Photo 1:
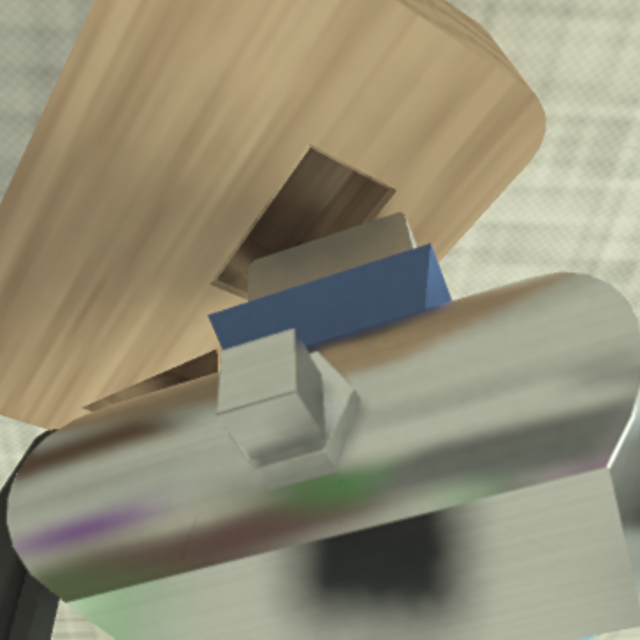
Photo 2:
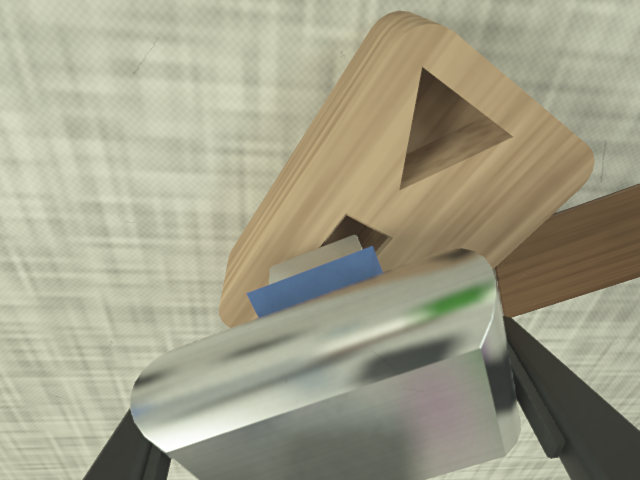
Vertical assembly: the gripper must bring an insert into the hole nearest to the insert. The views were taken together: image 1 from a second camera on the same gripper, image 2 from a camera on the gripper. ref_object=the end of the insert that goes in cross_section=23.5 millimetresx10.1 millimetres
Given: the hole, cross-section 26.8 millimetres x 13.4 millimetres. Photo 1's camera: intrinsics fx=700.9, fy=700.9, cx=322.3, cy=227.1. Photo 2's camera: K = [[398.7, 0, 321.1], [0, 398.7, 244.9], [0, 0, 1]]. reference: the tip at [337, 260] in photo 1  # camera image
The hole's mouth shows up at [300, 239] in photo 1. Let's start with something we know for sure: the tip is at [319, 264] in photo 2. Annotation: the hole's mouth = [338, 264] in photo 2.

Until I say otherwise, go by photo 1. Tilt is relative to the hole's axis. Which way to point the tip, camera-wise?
Away from the camera.
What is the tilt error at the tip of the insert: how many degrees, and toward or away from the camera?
2° toward the camera
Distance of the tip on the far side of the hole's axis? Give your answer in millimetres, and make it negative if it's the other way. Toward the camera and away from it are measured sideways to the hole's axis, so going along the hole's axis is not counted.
2.7
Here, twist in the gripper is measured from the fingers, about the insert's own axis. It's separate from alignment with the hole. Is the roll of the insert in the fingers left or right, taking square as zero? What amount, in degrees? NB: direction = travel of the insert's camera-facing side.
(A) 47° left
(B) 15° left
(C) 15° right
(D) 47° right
B
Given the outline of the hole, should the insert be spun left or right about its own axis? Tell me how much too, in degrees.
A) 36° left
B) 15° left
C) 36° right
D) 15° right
A
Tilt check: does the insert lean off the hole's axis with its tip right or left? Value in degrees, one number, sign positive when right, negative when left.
2
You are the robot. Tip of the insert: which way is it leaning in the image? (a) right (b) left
a
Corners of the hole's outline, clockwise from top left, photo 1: [310, 149], [389, 192], [291, 314], [216, 282]
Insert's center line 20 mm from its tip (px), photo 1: [348, 364]
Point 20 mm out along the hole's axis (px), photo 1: [308, 334]
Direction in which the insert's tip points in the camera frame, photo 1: [-0.05, -0.61, 0.79]
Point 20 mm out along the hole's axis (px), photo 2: [348, 319]
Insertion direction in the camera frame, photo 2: [-0.07, -0.58, 0.81]
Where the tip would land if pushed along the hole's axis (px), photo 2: [318, 258]
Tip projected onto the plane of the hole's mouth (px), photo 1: [335, 249]
